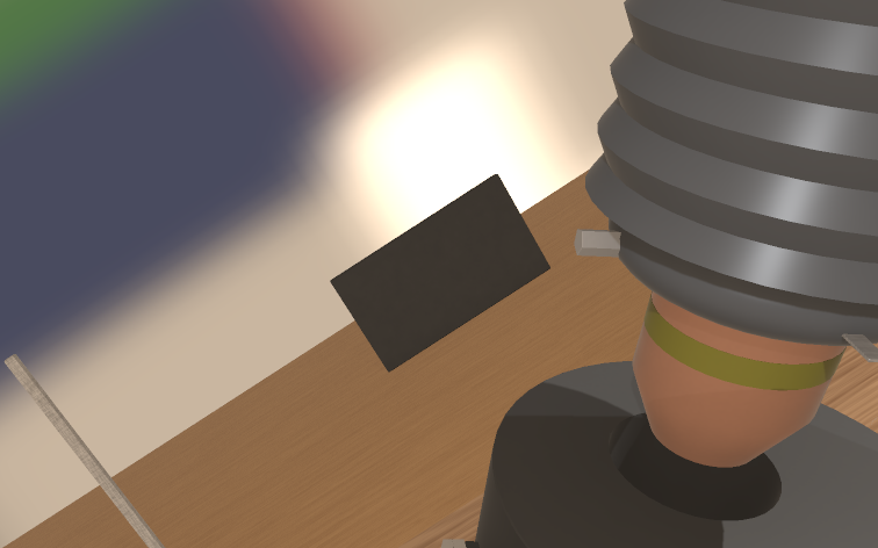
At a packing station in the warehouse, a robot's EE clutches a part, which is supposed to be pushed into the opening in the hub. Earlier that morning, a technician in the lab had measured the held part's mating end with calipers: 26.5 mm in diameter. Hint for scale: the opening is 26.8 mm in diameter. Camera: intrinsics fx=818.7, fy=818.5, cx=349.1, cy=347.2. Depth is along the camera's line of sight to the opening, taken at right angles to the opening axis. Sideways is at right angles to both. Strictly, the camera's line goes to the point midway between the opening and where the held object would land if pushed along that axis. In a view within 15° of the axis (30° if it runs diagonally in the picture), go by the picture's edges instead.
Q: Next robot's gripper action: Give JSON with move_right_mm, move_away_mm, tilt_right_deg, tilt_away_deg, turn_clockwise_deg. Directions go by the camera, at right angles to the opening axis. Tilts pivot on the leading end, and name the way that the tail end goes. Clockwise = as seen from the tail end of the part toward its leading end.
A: {"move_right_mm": 0.1, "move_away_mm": -0.1, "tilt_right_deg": 0, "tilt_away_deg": 0, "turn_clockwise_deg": 0}
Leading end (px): (702, 433)
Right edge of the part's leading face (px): (756, 452)
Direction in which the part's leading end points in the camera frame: [-0.05, 0.84, 0.54]
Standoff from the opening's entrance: 5.7 mm
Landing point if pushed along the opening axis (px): (692, 461)
